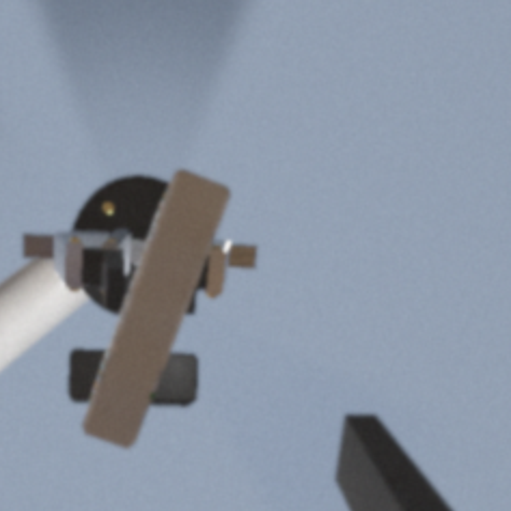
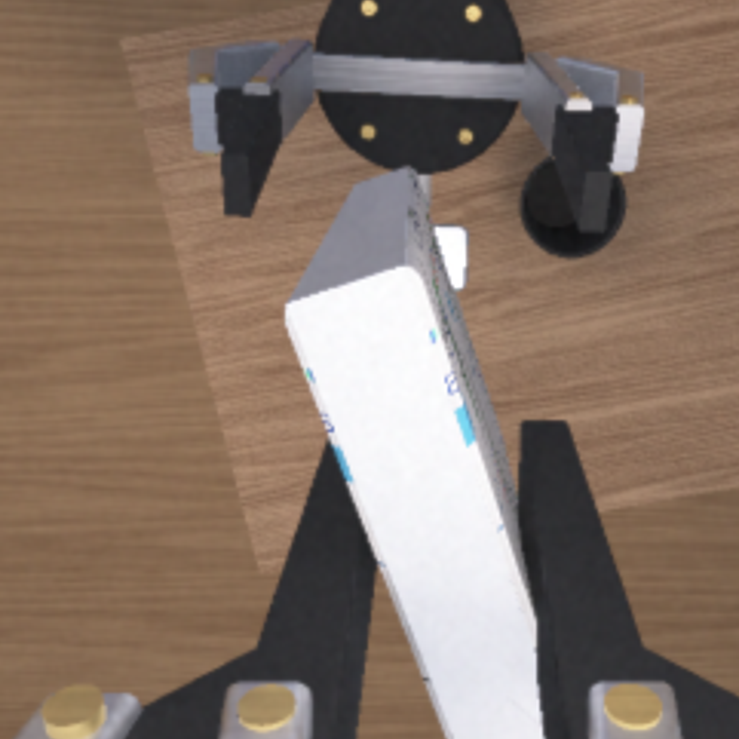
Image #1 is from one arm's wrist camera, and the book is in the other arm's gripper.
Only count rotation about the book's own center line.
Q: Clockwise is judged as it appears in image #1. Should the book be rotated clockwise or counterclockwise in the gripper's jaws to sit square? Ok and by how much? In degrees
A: Counterclockwise, 18 degrees
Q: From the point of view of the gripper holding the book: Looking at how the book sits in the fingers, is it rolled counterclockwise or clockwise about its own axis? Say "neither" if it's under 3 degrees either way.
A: Counterclockwise
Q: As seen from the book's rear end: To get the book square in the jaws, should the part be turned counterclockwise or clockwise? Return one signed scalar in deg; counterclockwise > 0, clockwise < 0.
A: -18
